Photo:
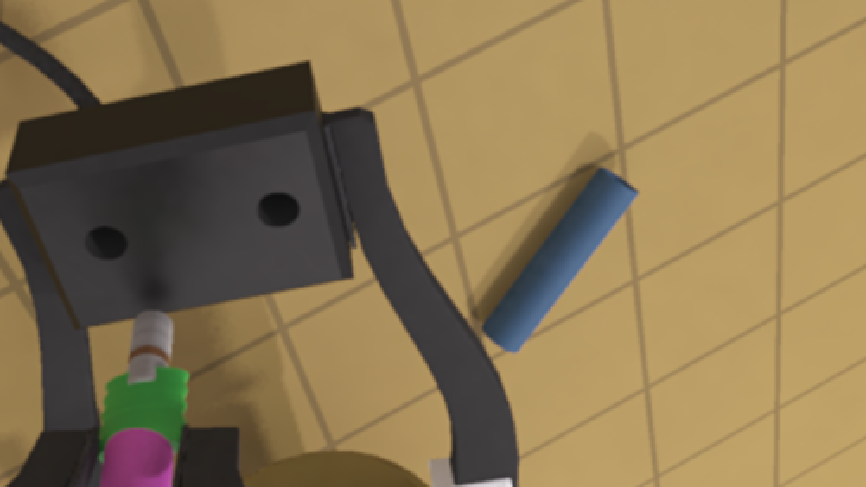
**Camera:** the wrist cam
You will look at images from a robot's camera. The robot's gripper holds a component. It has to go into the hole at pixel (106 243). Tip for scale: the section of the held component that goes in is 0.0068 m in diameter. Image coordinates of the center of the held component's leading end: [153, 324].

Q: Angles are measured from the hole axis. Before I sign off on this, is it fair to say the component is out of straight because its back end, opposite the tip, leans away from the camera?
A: No
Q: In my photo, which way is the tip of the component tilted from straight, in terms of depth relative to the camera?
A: Away from the camera
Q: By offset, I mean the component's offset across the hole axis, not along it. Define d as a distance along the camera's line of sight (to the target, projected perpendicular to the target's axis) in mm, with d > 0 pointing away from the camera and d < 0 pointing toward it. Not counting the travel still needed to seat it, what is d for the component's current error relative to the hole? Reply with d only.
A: 13.4
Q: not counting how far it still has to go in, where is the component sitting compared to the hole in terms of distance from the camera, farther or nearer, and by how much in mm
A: farther, 13.4 mm
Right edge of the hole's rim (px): [127, 245]
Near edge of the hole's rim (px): [107, 226]
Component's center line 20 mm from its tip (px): [144, 406]
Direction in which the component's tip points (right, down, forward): [-0.01, -0.60, 0.80]
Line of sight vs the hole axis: 38 degrees
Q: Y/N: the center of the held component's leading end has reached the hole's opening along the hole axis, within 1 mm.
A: No
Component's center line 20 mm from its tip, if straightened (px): [145, 409]
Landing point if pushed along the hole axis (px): [154, 309]
